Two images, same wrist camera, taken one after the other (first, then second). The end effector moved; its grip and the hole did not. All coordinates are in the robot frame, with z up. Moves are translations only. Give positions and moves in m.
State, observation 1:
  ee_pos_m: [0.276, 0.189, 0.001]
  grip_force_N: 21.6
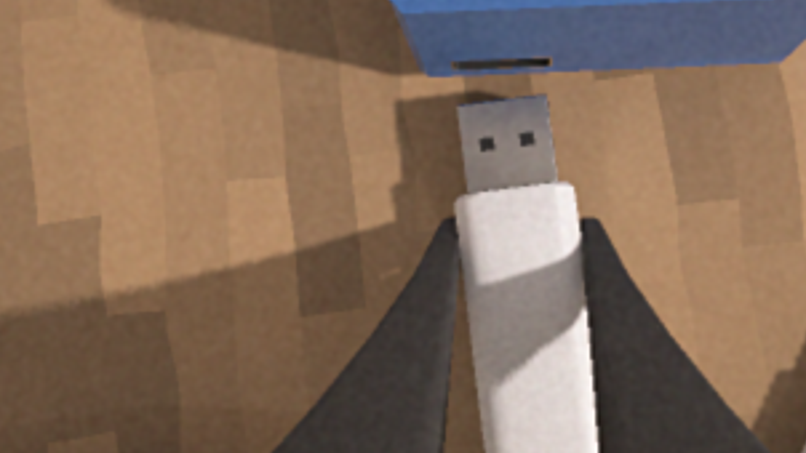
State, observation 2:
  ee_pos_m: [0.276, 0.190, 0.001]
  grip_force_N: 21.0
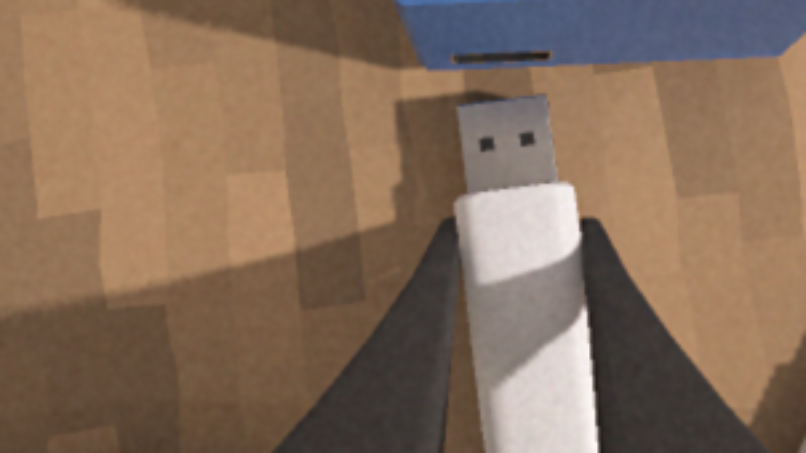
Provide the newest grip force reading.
21.0 N
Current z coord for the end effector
0.001 m
